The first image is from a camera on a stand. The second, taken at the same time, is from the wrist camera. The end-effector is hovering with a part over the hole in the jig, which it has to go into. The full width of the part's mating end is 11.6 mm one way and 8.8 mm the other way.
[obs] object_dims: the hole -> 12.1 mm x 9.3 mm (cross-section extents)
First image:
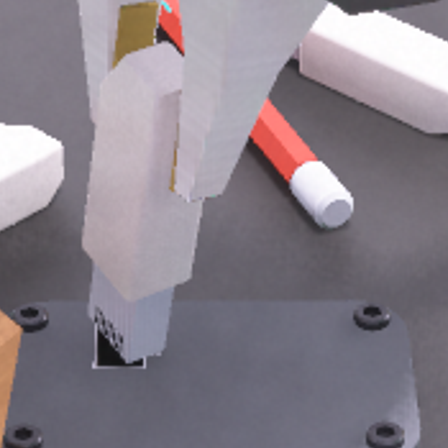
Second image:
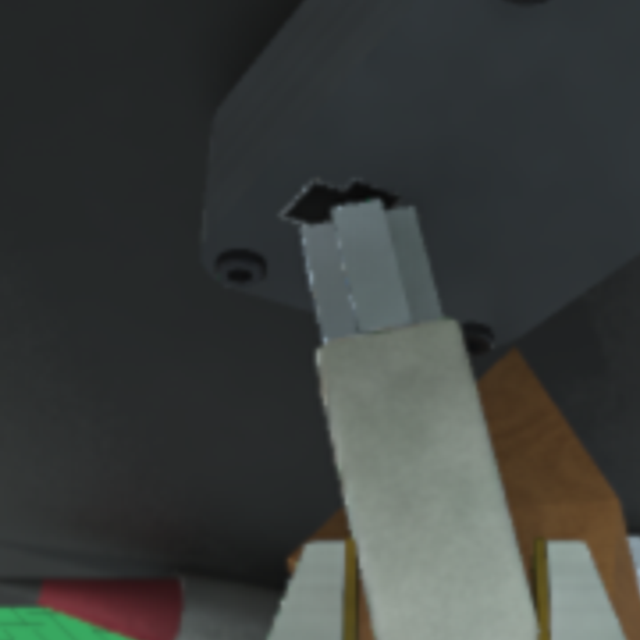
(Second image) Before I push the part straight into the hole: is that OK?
No. Tilt the part's rear end 12° left, pivoting on its tip. Turn it 33° clockwise, as seen from its rear end. Shift the part 0.09 cm left and 0.05 cm farther from the camera. Then guide it straight in.

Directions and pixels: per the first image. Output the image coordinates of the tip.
x=125, y=332

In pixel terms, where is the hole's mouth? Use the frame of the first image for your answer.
x=120, y=343

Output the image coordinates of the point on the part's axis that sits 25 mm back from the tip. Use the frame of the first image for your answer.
x=142, y=214

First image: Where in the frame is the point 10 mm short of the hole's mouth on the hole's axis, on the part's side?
x=118, y=290

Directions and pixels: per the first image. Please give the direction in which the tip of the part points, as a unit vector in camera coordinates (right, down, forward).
[-0.15, 0.60, 0.78]

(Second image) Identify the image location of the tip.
x=358, y=232

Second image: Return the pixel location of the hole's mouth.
x=349, y=216

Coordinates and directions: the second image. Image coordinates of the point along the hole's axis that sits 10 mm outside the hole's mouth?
x=347, y=297

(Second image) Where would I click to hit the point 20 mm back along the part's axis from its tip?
x=398, y=400

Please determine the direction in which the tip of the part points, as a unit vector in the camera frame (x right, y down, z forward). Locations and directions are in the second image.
[-0.21, -0.92, 0.34]

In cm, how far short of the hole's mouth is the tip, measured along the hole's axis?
0.25 cm

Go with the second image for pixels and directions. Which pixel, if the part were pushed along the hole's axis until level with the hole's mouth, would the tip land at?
x=358, y=213

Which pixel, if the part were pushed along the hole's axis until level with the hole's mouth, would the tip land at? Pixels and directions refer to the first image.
x=125, y=345

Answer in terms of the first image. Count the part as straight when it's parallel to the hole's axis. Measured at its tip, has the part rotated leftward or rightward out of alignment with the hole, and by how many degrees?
Leftward, 6°

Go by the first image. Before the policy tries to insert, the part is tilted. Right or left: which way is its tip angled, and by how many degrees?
Left, 6 degrees
